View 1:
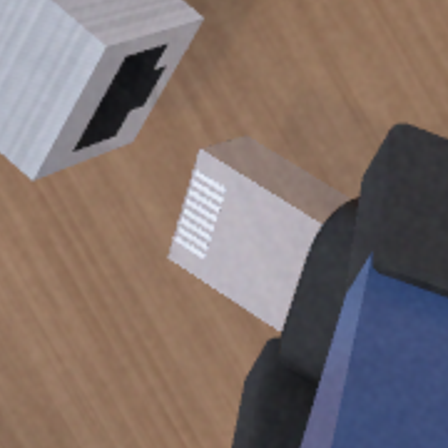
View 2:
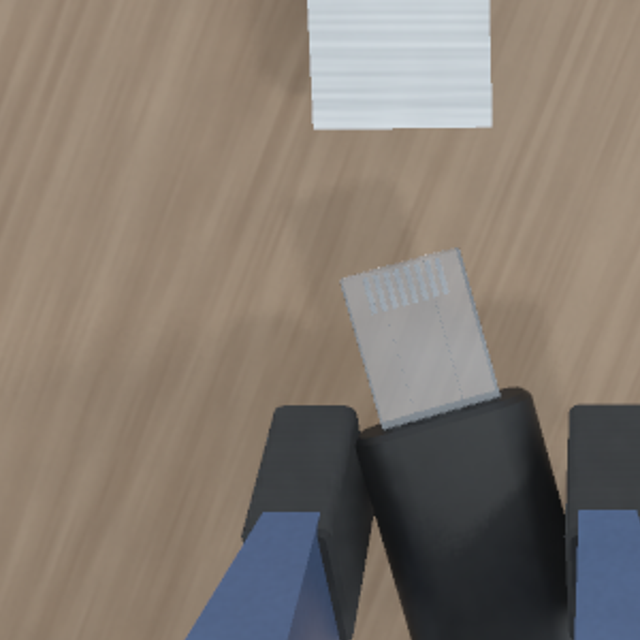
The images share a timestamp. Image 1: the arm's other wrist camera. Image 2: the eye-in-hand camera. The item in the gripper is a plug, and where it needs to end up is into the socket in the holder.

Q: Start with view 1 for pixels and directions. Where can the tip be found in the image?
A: x=205, y=195

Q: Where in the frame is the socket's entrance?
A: x=120, y=97

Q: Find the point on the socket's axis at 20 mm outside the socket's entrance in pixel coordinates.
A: x=278, y=233

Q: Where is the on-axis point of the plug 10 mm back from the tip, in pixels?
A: x=288, y=248

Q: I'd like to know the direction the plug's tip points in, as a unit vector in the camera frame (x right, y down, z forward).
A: [-0.82, -0.47, 0.33]

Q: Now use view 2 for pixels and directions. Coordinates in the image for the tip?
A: x=399, y=262

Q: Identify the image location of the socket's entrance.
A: x=399, y=126

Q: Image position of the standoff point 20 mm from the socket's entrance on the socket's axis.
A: x=406, y=331

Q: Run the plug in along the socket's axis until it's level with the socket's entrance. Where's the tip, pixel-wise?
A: x=394, y=127

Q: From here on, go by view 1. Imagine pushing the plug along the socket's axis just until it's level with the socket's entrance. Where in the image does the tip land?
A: x=103, y=107

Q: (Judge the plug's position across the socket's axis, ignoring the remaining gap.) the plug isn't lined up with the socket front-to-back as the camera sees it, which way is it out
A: forward, toward the camera

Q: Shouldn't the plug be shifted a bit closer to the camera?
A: No

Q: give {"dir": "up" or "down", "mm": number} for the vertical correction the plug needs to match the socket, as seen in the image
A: {"dir": "up", "mm": 1.7}

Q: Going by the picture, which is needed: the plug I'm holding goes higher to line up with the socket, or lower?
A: higher

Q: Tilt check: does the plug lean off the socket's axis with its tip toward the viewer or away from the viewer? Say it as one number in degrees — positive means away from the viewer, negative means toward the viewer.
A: 13

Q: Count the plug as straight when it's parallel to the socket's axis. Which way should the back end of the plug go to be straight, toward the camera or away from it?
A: Away from the camera, by 13°.

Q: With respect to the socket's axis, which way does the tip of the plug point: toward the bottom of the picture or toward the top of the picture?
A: down

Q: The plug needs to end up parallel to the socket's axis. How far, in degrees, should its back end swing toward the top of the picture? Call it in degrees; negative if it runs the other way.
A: -8
